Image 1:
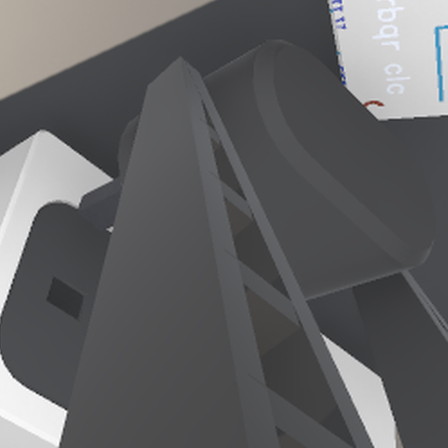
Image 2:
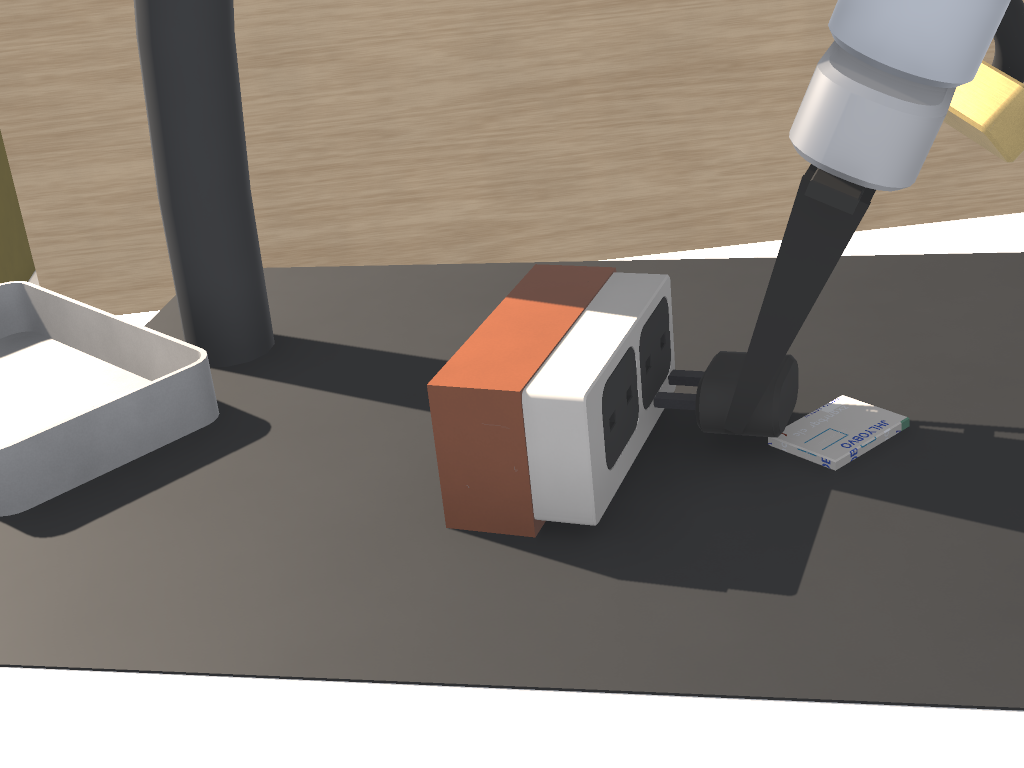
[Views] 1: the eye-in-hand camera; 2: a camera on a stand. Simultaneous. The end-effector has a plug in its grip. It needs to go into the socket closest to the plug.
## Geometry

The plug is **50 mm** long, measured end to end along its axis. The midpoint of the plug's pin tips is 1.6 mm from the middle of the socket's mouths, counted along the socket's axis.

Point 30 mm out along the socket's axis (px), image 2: x=730, y=357
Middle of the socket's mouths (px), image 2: x=655, y=352
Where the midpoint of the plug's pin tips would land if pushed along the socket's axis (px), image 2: x=658, y=387
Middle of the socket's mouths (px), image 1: x=113, y=327
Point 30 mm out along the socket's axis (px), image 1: x=241, y=281

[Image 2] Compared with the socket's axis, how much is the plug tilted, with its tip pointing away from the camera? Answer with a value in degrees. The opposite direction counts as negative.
0.5

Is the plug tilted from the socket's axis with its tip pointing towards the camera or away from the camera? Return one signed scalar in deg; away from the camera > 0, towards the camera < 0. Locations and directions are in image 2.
0.5

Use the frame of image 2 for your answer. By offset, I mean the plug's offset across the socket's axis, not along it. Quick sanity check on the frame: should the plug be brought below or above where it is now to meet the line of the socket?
Above

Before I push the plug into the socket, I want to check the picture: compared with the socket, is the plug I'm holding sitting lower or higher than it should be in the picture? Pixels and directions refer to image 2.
lower
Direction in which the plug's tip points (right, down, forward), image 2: [-0.93, -0.06, 0.36]
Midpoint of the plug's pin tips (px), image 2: x=662, y=388
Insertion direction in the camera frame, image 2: [-0.93, -0.07, 0.35]
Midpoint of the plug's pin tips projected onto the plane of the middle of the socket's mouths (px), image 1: x=126, y=248
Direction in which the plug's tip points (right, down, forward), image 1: [-0.67, 0.39, 0.63]

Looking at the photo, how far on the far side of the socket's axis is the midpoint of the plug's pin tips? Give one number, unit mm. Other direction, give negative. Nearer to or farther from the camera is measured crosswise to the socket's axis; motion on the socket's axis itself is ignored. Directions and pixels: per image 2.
8.2

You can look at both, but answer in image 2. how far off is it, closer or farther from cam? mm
farther, 8.2 mm
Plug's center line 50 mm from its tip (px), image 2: x=787, y=395
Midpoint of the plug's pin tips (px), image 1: x=132, y=246
